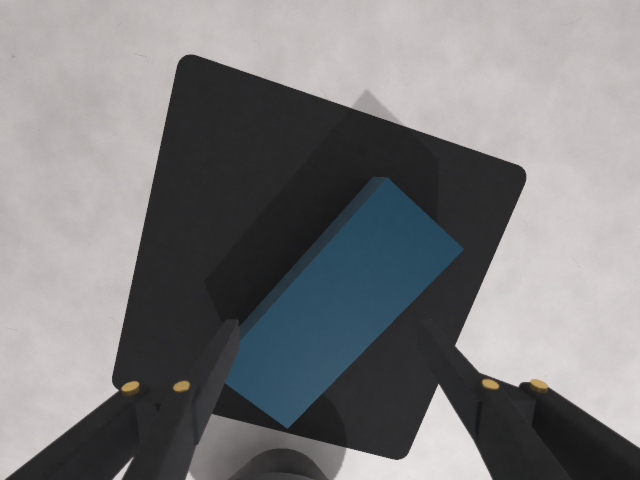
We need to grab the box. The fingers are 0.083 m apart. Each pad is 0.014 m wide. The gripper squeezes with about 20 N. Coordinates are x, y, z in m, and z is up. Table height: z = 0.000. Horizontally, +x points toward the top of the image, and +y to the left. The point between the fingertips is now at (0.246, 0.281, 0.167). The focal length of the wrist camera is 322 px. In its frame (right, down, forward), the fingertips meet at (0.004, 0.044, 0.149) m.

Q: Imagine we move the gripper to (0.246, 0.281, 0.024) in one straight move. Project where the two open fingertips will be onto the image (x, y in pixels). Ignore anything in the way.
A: (274, 256) and (367, 256)

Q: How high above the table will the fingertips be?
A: 0.024 m

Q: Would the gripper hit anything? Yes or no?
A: Yes

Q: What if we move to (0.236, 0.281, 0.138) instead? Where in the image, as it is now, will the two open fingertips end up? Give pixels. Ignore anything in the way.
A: (251, 324) and (400, 324)

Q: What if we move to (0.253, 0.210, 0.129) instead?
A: (377, 288) and (518, 288)

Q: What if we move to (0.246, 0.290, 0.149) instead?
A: (230, 317) and (390, 317)

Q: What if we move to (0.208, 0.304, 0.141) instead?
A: (212, 374) and (359, 373)

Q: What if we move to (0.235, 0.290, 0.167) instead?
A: (222, 354) and (399, 353)

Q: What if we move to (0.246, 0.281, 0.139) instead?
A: (250, 309) and (401, 309)

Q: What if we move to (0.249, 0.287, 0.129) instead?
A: (243, 296) and (387, 296)

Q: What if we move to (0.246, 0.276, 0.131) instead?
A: (263, 303) and (407, 303)
